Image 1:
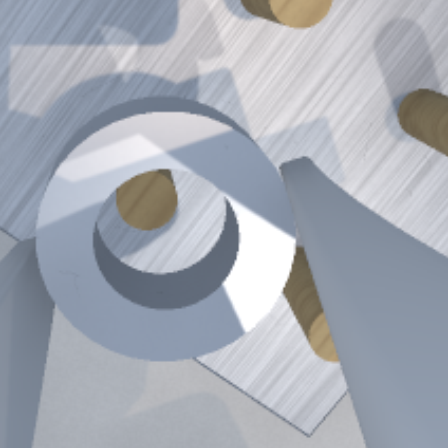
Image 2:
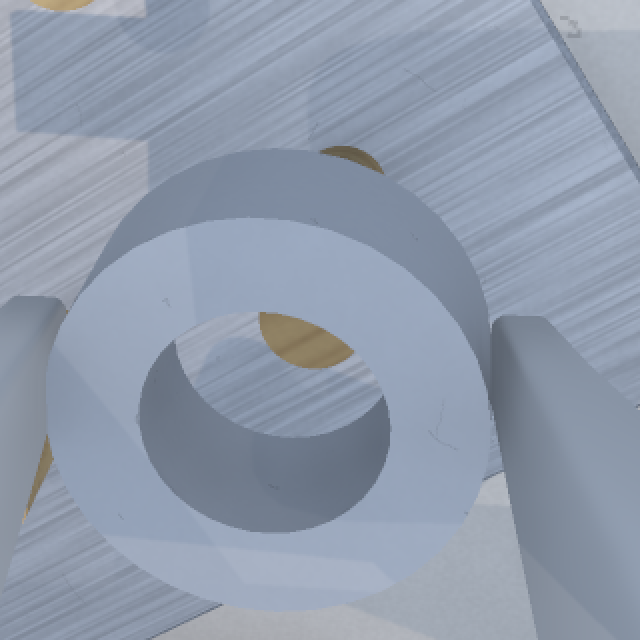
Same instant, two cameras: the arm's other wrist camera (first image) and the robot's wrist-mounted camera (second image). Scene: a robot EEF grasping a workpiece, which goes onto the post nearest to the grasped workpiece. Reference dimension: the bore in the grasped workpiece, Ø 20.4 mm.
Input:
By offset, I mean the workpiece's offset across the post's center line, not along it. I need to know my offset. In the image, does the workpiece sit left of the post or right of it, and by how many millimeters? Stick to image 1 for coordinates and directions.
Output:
Right of it, 2.0 mm

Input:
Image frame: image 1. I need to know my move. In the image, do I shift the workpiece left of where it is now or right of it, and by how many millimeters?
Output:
Left of it, 2.0 mm

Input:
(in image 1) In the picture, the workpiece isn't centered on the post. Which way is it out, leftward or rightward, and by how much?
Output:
Rightward, 2.0 mm
